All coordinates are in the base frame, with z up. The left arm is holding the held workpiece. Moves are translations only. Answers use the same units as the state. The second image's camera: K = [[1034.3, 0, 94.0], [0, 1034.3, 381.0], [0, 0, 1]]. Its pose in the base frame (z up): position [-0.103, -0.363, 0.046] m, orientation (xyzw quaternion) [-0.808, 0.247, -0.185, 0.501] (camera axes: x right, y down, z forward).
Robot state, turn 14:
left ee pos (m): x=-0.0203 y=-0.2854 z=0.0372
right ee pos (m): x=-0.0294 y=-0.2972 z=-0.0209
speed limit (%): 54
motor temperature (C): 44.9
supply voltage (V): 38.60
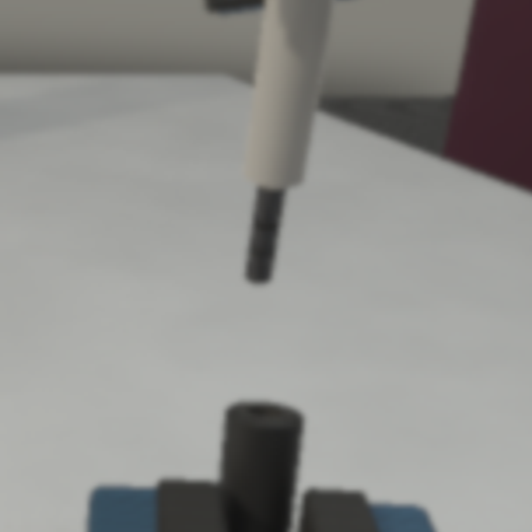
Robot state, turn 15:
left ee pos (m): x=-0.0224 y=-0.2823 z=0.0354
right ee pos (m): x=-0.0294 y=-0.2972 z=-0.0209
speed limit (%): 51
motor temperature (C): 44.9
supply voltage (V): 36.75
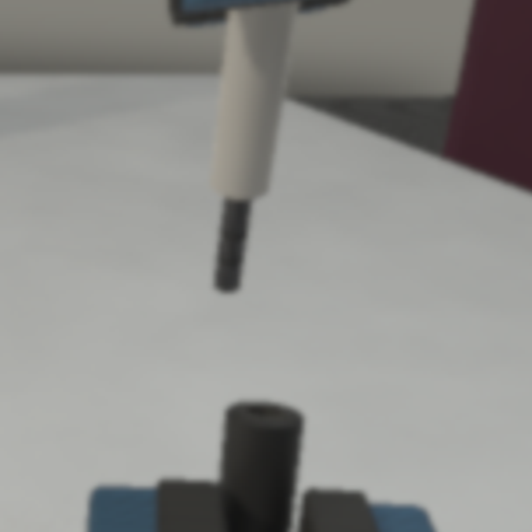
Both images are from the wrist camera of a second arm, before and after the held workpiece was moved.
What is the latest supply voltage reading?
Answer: 36.75 V

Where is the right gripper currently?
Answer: x=-0.0294 y=-0.2972 z=-0.0209

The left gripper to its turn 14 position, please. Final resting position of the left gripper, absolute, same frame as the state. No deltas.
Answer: x=-0.0203 y=-0.2854 z=0.0372
